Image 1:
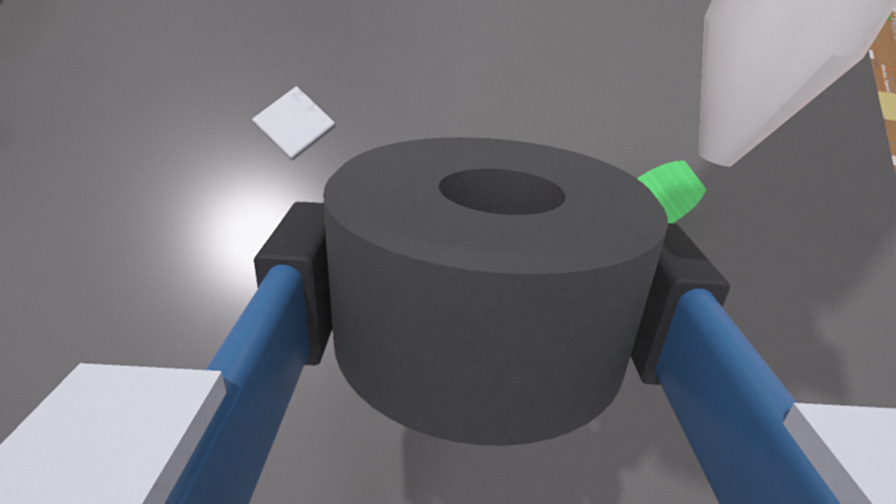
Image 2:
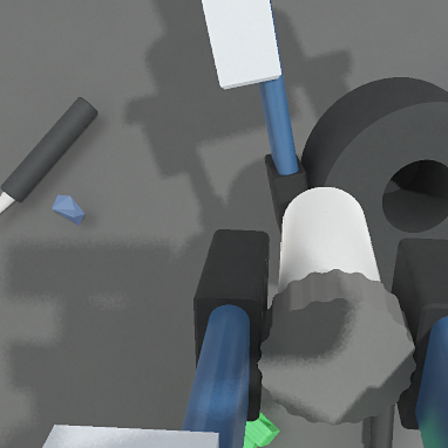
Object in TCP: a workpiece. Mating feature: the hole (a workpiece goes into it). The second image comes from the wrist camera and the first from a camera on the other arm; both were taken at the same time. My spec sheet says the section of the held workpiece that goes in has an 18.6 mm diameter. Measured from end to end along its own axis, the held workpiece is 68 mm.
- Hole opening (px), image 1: [501, 189]
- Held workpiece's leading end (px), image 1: [714, 159]
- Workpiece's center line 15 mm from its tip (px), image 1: [772, 50]
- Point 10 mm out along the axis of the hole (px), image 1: [508, 130]
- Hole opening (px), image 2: [420, 197]
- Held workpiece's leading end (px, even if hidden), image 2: [321, 199]
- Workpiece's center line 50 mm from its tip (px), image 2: [330, 303]
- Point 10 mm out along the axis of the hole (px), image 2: [433, 212]
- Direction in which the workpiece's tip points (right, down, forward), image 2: [0.03, -0.48, 0.88]
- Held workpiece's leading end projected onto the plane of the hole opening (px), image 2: [313, 184]
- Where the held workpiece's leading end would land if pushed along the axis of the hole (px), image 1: [694, 224]
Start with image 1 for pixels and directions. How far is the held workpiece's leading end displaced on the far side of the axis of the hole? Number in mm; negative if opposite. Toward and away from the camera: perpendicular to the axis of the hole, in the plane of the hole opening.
-1
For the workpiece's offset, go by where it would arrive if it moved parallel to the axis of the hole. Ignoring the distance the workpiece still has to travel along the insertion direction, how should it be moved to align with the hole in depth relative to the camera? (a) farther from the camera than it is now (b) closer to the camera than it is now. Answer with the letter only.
a
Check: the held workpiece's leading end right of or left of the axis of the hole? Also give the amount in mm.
Right, 31 mm
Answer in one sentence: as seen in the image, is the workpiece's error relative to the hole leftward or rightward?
Its error is rightward.
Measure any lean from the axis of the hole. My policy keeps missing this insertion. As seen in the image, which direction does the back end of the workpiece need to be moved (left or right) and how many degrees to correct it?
Left, 10 degrees
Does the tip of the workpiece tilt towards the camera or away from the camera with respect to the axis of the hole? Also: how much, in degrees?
0 degrees
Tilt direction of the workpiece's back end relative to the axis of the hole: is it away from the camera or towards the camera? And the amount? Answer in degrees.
0 degrees
